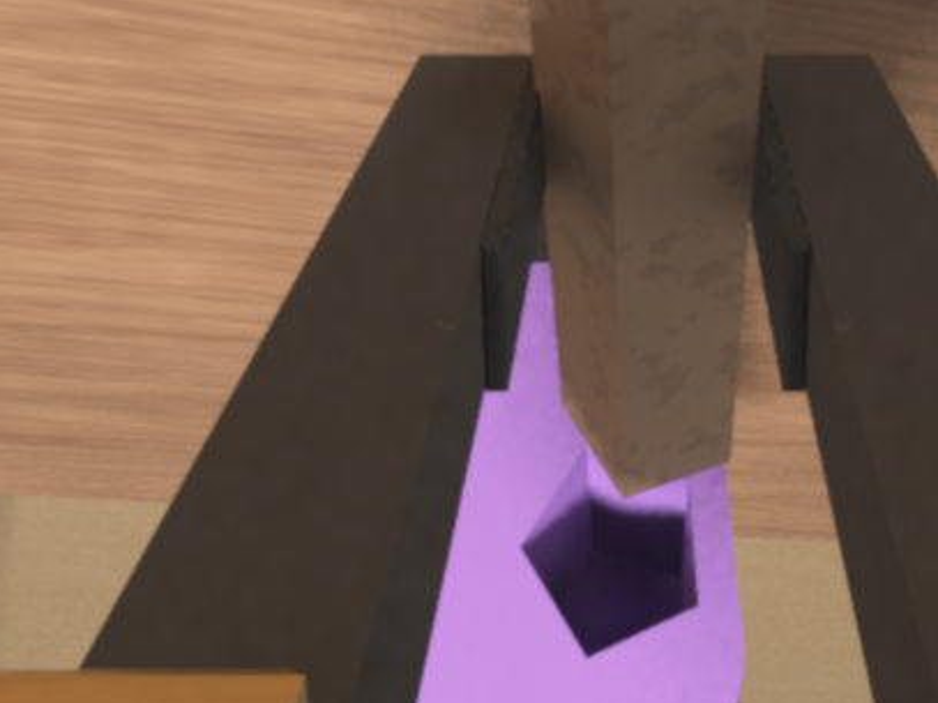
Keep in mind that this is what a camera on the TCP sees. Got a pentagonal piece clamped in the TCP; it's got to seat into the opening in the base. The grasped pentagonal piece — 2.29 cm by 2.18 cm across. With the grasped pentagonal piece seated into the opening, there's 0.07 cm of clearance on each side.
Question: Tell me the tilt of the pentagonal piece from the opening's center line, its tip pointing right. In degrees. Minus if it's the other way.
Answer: 0
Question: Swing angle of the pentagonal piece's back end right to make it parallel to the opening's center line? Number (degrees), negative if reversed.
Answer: 0
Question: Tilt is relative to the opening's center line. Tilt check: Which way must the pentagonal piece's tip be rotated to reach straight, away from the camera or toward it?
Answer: The tip must be rotated 4° away from the camera.
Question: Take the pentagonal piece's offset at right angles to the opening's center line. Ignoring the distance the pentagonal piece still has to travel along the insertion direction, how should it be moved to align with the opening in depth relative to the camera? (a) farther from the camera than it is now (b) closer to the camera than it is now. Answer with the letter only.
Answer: b
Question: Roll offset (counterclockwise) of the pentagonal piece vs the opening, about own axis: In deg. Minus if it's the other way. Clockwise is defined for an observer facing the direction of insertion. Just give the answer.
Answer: -3
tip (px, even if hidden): (652, 408)
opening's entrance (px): (616, 541)
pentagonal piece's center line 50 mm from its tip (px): (653, 146)
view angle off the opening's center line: 19°
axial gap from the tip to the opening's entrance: 16.7 mm
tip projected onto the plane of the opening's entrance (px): (651, 466)
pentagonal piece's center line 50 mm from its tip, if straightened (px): (656, 172)
